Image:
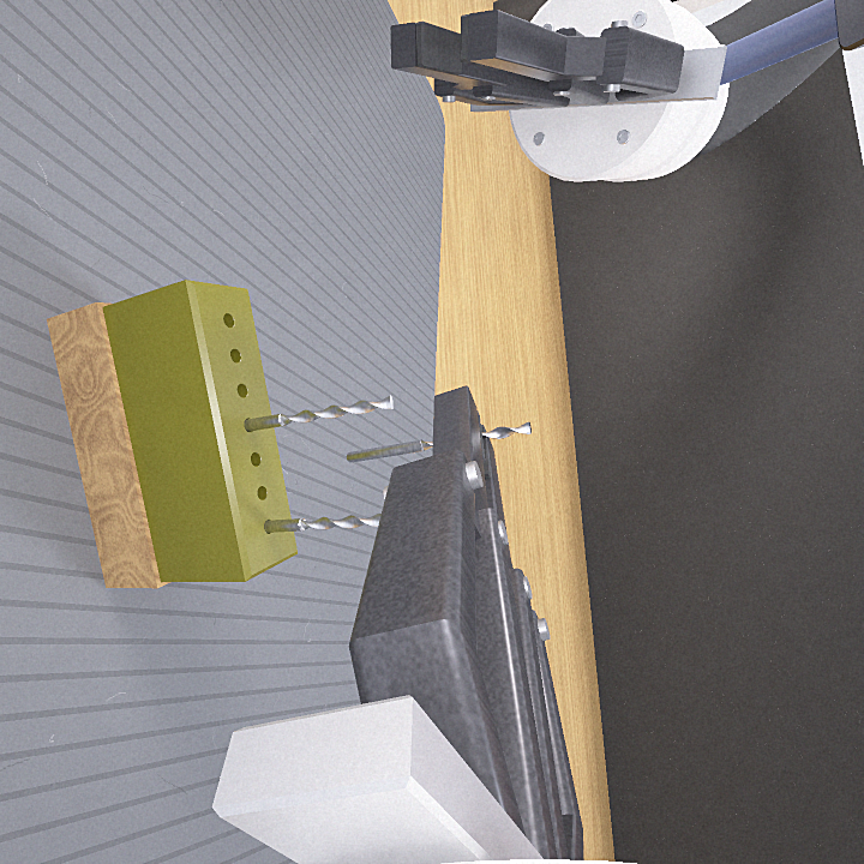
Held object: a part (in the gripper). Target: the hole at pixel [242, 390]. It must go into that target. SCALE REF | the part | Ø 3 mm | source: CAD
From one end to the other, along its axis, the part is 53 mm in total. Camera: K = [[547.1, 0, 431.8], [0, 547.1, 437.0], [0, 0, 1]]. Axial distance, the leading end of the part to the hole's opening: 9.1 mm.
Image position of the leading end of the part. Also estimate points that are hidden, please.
(348, 457)
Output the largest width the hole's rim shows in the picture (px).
14 px
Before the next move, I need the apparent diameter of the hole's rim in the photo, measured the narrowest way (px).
10 px
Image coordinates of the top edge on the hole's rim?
(241, 383)
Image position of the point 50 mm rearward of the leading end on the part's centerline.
(519, 429)
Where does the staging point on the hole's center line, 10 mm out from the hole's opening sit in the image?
(275, 384)
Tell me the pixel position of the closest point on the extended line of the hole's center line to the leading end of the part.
(272, 384)
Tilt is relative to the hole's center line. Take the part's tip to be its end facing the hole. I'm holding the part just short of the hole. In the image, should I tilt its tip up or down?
Up
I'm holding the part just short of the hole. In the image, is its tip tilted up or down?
Down
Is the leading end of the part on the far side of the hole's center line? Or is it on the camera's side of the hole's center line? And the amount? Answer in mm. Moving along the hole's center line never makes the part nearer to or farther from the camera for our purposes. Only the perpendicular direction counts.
Far side, 27 mm
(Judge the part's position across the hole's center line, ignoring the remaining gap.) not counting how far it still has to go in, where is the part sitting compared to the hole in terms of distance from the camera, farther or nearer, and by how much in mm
farther, 27 mm
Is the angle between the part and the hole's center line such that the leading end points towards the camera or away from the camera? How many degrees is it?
Away, 0.8°
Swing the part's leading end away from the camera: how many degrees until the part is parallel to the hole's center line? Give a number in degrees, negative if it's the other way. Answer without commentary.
-0.8
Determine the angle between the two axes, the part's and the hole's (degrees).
2.4°
